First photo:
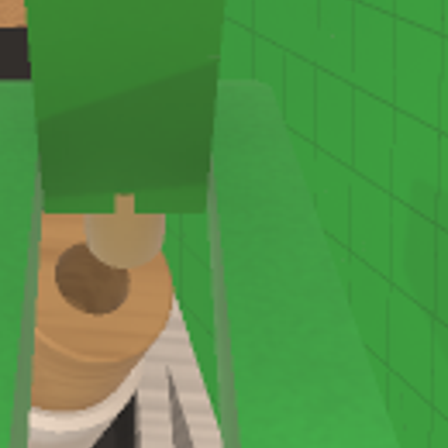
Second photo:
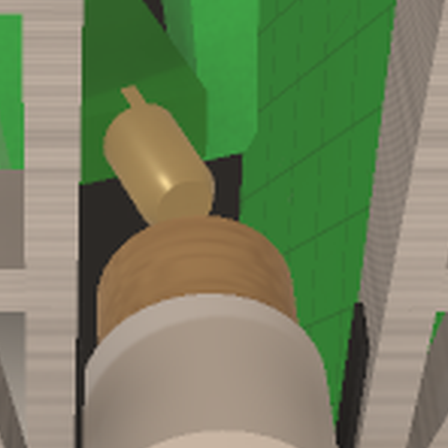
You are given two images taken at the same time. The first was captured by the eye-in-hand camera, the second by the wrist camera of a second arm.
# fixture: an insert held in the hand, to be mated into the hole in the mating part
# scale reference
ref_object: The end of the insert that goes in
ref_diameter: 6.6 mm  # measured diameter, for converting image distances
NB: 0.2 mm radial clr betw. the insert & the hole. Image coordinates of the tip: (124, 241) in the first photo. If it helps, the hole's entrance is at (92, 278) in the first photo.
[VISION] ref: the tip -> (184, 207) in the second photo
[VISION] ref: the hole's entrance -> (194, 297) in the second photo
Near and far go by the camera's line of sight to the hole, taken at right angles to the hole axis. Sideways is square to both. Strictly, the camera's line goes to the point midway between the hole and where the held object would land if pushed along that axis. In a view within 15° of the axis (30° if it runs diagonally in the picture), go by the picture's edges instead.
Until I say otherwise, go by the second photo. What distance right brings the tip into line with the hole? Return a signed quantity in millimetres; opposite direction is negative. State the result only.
0

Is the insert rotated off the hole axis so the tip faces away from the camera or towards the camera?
Away

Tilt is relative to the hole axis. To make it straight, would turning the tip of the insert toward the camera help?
Yes

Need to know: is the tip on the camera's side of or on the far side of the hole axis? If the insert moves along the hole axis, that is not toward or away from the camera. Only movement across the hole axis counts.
Camera's side

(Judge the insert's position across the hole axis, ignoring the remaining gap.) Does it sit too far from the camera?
No.

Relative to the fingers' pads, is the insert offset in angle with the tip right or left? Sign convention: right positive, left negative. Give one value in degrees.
0
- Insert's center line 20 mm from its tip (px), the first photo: (124, 116)
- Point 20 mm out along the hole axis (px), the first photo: (164, 168)
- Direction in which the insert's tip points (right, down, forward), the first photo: [0.00, 0.59, 0.80]
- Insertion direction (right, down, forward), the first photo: [-0.30, 0.59, 0.75]
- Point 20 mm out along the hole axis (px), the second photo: (182, 163)
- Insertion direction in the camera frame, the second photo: [0.00, 0.73, -0.69]
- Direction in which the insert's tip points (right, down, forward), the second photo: [0.30, 0.70, -0.65]
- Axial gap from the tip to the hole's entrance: 10 mm
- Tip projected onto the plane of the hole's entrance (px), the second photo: (190, 279)
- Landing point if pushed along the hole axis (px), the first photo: (89, 295)
